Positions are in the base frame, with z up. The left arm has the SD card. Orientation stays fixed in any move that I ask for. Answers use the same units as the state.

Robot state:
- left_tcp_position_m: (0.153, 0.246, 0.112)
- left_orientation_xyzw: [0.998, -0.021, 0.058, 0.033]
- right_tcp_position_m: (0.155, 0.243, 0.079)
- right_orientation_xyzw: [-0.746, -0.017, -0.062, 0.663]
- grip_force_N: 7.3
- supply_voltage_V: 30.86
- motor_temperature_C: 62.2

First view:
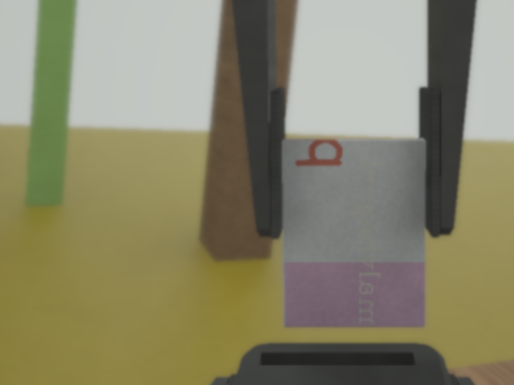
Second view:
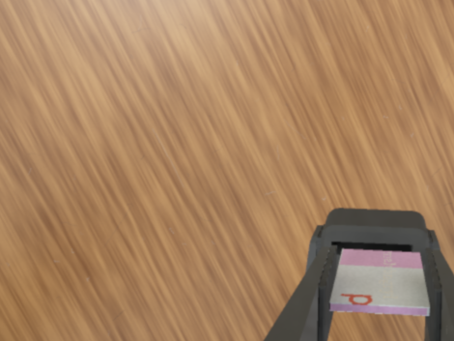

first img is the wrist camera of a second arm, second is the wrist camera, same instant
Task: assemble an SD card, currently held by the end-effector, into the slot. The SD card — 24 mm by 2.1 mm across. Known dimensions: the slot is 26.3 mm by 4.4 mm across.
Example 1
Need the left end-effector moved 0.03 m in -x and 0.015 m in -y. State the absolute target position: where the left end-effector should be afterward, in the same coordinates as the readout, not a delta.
(0.123, 0.231, 0.112)
